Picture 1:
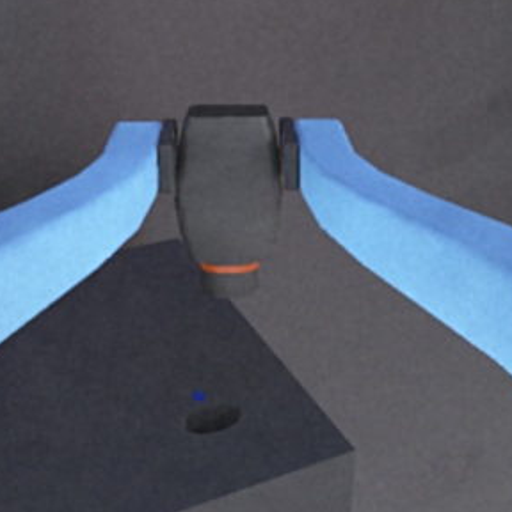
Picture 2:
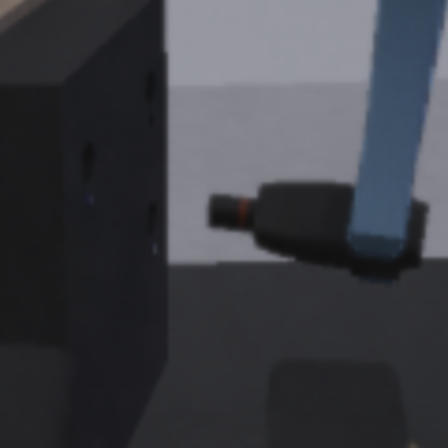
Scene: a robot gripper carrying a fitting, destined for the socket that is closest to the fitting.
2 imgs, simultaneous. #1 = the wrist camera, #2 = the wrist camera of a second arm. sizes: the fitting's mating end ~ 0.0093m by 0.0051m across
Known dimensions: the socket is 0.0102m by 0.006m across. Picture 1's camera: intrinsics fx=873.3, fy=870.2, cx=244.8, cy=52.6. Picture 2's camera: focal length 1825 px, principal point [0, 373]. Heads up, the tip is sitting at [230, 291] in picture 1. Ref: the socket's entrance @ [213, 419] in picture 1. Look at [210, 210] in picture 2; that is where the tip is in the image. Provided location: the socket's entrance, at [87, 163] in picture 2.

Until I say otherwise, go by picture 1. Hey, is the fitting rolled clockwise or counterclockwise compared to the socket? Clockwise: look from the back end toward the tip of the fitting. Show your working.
Across its tip, its midline runs from [204, 292] to [256, 291]
Matched to the socket, that would run from [206, 297] to [253, 286]
So it's rolled about 26° clockwise
So: Clockwise

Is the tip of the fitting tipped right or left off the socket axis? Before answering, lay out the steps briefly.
Tip at [230, 291]
30 mm back along its center line: [228, 117]
If it were straight, that would be at [235, 122]
The difference has a component of 7.3 px left
At about 6.38 px/mm, that's 7.3 / 6.38 = 1.1 mm
Its back end leans asin(1.1 / 30) = 2° that way, so its tip points right
So: Right

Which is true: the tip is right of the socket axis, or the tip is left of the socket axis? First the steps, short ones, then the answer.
Tip at [230, 291], socket at [213, 419]
Gap along the axis ≈ 19.3 mm
Pushed straight in, it lands at [227, 390]
Its miss has a component of 13.5 px right
Scale that way ≈ 5.97 px/mm
Offset = 13.5 / 5.97 = 2.3 mm
So: Right

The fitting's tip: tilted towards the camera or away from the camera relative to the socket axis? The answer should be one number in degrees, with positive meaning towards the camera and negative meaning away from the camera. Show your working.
If it were straight, the fitting would be seen about 58° from end-on
It's seen about 63° from end-on
Its back end leans 63 - 58 = 5° away from the camera, so its tip points towards the camera
So: 5

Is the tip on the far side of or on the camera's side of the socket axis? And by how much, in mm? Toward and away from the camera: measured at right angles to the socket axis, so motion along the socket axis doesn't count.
7.2 mm to the far side
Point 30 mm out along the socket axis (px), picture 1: [216, 256]
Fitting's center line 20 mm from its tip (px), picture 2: [347, 227]
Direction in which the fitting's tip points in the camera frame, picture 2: [-0.97, -0.14, 0.21]
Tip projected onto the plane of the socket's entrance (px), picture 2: [81, 206]
